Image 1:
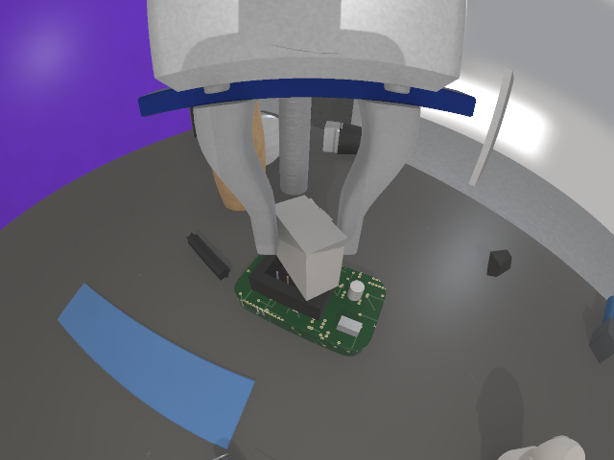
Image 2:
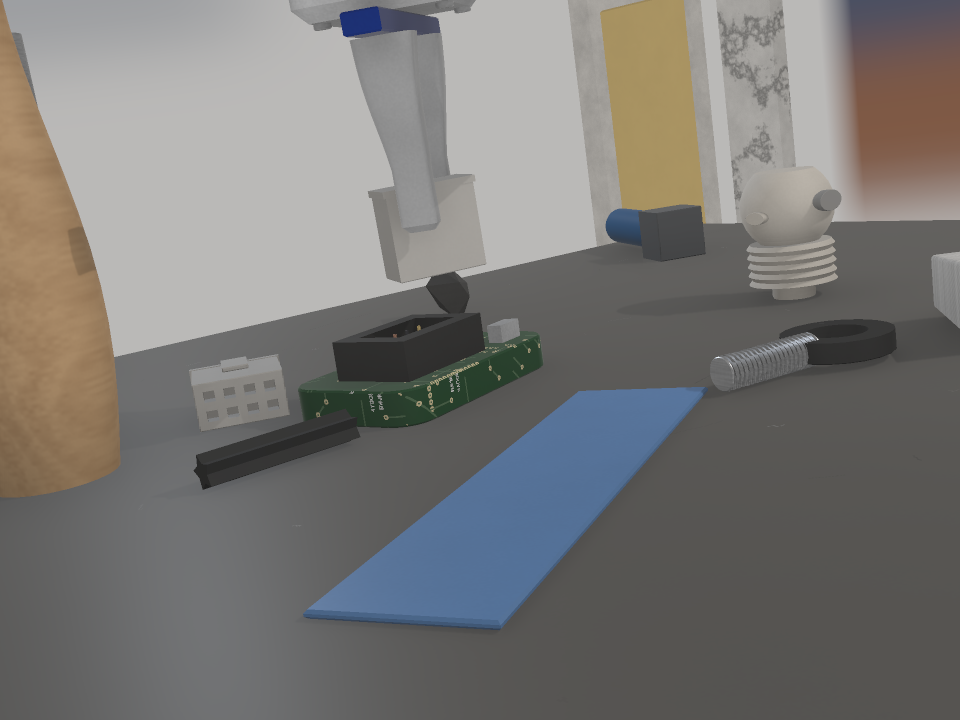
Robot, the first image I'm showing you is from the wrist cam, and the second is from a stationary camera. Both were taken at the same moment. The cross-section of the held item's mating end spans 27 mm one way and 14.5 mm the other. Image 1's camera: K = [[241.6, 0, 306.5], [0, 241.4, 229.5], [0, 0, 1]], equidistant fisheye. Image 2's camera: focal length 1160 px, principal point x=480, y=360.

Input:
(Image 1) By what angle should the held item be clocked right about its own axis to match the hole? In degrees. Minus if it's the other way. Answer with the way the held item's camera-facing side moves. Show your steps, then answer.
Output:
Across its leading end, its midline runs from x=290, y=277 to x=320, y=264
Matched to the hole, that would run from x=297, y=282 to x=313, y=258
So it's rolled about 35° left
Answer: 35

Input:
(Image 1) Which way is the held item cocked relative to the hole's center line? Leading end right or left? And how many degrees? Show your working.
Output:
Leading end at x=305, y=270
20 mm back along its center line: x=305, y=235
If it were straight, that would be at x=307, y=235
The difference has a component of 2.1 px left
At about 2.79 px/mm, that's 2.1 / 2.79 = 0.8 mm
Its back end leans asin(0.8 / 20) = 2° that way, so its leading end points right
Answer: 2° right

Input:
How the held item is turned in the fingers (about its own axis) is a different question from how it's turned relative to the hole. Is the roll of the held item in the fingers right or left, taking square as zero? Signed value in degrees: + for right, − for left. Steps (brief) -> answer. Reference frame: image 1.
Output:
Across its leading end, its midline runs from x=290, y=277 to x=320, y=264
Square in the fingers, that would run from x=288, y=270 to x=323, y=270
So it's rolled about 29° right
Answer: 29

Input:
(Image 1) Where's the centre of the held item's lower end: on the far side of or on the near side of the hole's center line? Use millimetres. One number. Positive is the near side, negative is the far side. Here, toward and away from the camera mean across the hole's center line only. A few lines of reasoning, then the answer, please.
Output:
Image 1: leading end at x=305, y=270, hole at x=295, y=272
Image 2: leading end at x=436, y=271, hole at x=407, y=327
Let g be the gap along the axis, d the offset away from image 1's camera, and s the offset to the right in image 1
s ≈ 4.5 mm
In image 1 it looks 1.0 mm out along the axis: 0.61 g + 0.79 d - 0.02 s = 1.0
In image 2 it looks 15.1 mm out along the axis: 0.99 g + 0.04 d + 0.16 s = 15.1
Solving: g = 14.9 mm, d = -10.2 mm
Answer: 10.2

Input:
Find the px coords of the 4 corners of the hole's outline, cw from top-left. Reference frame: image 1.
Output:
x=279, y=252, x=327, y=272, x=314, y=295, x=263, y=272

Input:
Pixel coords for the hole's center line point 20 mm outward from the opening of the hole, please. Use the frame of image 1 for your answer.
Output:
x=295, y=244

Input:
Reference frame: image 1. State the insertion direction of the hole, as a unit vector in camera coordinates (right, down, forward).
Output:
[-0.04, 0.74, 0.67]

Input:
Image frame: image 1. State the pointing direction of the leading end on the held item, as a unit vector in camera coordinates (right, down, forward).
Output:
[0.00, 0.75, 0.66]

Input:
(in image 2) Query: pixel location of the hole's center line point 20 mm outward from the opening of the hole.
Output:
x=397, y=261

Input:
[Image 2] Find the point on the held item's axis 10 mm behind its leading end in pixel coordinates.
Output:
x=430, y=238

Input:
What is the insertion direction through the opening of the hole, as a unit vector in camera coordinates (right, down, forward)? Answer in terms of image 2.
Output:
[0.14, 0.97, 0.20]

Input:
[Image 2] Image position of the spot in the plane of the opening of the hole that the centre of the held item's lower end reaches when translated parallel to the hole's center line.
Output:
x=443, y=320

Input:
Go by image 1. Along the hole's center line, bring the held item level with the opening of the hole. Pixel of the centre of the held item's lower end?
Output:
x=304, y=290

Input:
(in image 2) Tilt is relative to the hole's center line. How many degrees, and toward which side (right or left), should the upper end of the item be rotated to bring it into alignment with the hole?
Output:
2° to the right
